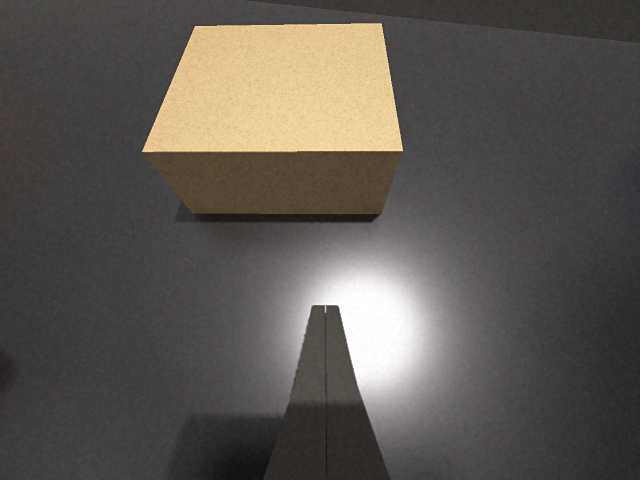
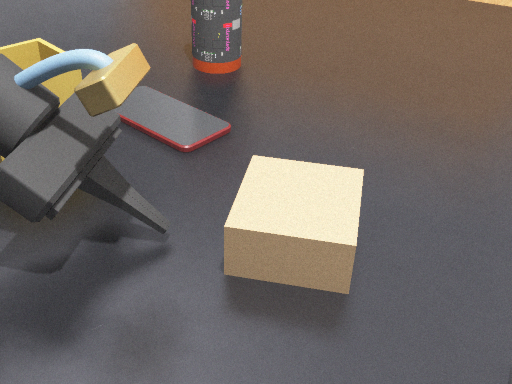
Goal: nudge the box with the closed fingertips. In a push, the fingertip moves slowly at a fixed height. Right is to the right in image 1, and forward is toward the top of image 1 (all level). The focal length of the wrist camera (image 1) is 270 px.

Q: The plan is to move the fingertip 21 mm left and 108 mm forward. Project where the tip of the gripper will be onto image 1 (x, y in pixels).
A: (289, 132)

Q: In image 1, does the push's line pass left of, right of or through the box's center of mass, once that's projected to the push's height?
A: Through it

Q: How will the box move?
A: It slides along with almost no turn.

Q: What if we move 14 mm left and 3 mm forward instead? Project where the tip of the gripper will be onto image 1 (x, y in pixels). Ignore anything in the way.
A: (294, 302)

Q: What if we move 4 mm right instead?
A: (334, 309)
